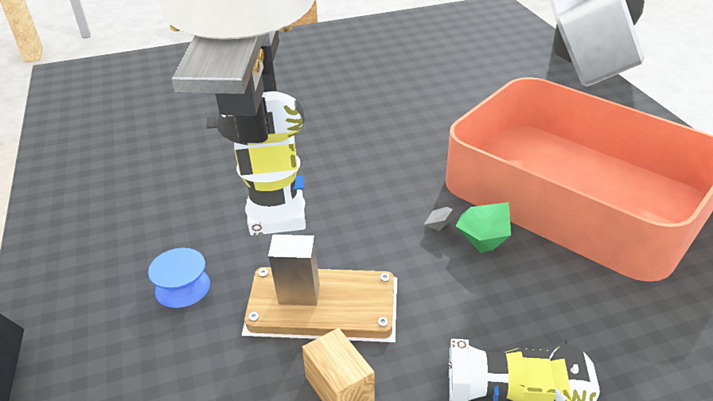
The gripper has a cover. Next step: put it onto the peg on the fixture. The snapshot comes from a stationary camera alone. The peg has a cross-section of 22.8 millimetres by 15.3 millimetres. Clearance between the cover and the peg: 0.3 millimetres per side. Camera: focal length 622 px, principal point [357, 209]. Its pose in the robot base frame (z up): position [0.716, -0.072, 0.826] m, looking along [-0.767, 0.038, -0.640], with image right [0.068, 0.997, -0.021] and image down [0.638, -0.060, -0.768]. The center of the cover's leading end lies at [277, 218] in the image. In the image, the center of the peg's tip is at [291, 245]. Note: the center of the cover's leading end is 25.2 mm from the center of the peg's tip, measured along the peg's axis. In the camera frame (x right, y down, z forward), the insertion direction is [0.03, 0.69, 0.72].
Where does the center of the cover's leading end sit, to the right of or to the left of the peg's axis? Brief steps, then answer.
Leading end at [277, 218], peg at [291, 245]
Gap along the axis ≈ 25.2 mm
Pushed straight on, it lands at [283, 250]
Its miss has a component of 9.0 px to the left
Scale that way ≈ 1.86 px/mm
Offset = 9.0 / 1.86 = 4.8 mm
Answer: left
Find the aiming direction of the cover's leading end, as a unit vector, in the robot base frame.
[-0.07, 0.01, -1.00]
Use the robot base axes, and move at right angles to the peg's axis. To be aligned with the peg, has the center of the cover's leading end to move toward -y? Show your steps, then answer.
Move to the right ≈ 4.8 mm, along [-0.13, 0.99, 0.03]
Move further from the camera ≈ 1.9 mm, along [-0.98, -0.14, 0.11]
y: 4.8 × 0.99 + 1.9 × -0.14 = 4.5 mm
Answer: no
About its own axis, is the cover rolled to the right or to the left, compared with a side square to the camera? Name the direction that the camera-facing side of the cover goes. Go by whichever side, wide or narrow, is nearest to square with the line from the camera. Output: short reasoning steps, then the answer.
Across its leading end, its midline runs from [249, 221] to [304, 215]
Square to the camera, that would run from [250, 223] to [304, 214]
So it's rolled about 4° to the left
Answer: left
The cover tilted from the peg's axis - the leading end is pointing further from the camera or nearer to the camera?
nearer
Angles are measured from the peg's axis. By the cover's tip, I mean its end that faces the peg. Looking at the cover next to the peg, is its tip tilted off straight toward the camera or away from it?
Its tip is tilted off toward the camera.
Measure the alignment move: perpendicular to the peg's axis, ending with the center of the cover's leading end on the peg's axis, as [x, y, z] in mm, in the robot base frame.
[-2.5, 4.5, 0.4]
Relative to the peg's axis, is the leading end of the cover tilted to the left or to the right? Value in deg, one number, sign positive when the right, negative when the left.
-1
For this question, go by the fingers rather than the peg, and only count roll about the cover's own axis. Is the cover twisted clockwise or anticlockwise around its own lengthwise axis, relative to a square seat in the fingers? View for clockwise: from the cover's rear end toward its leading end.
anticlockwise
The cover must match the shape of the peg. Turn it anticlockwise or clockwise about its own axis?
clockwise
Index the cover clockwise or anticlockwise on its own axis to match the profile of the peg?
clockwise
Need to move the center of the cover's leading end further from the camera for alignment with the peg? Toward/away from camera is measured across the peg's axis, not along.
yes
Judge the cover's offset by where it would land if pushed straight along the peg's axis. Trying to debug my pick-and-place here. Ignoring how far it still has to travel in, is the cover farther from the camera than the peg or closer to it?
Closer
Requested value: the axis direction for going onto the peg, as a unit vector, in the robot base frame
[-0.11, 0.02, -0.99]
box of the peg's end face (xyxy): [268, 234, 313, 257]
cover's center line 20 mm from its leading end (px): [272, 189]
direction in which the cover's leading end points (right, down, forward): [0.03, 0.72, 0.69]
